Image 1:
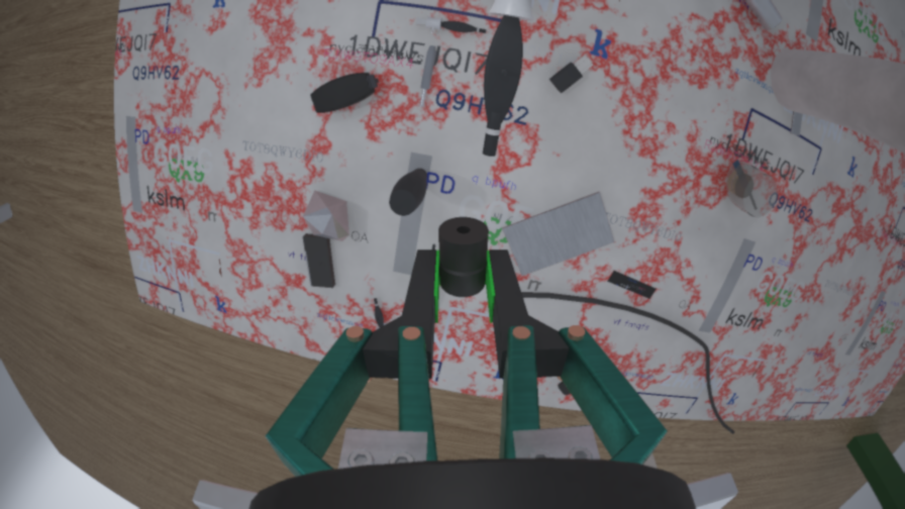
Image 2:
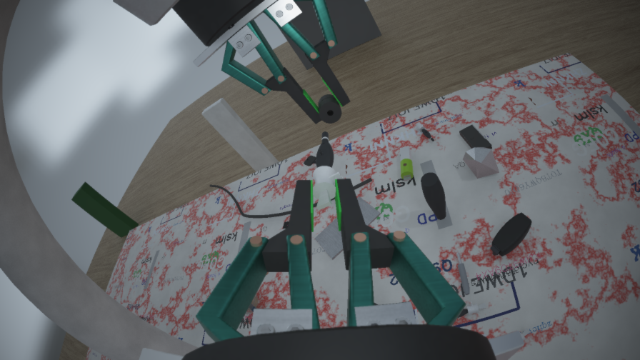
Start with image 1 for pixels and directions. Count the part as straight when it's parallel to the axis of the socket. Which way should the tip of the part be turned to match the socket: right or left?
Right
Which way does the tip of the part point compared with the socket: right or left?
Left
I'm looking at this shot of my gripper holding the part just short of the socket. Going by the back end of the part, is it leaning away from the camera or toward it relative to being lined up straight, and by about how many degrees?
Away from the camera, 6°
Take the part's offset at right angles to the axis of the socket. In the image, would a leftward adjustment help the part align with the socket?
Yes
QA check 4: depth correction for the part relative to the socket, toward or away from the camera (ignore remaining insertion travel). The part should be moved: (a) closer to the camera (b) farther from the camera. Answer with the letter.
a
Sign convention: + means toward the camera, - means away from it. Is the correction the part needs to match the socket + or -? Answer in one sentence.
The correction is +.
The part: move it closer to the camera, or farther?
Closer
